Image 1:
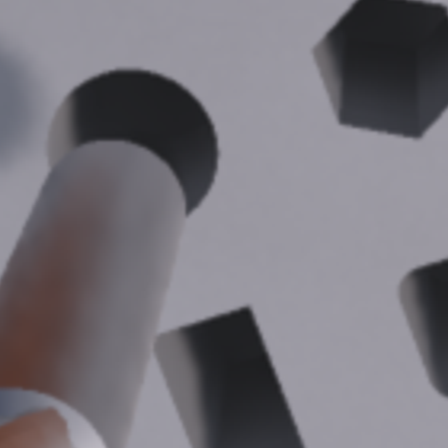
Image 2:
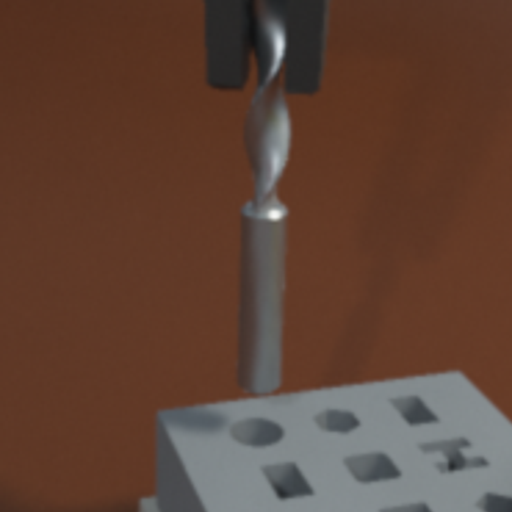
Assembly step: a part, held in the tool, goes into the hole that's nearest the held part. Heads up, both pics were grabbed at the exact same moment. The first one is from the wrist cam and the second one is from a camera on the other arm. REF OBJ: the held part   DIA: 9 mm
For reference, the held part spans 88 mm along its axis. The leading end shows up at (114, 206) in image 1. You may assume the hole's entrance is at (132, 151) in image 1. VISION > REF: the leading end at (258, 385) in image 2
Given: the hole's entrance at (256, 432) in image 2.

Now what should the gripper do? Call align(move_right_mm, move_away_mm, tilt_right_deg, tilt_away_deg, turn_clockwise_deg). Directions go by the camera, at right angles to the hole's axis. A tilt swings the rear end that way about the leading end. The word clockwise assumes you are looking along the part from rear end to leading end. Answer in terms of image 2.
align(0.0, 0.0, 0, 0, 0)
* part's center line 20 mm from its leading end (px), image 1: (70, 328)
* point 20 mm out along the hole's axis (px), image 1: (96, 257)
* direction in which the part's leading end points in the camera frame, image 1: [0.10, -0.26, 0.96]
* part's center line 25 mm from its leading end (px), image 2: (262, 273)
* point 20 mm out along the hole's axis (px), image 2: (260, 345)
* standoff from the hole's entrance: 10.9 mm
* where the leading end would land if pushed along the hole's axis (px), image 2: (256, 432)
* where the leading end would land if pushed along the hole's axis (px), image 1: (132, 151)
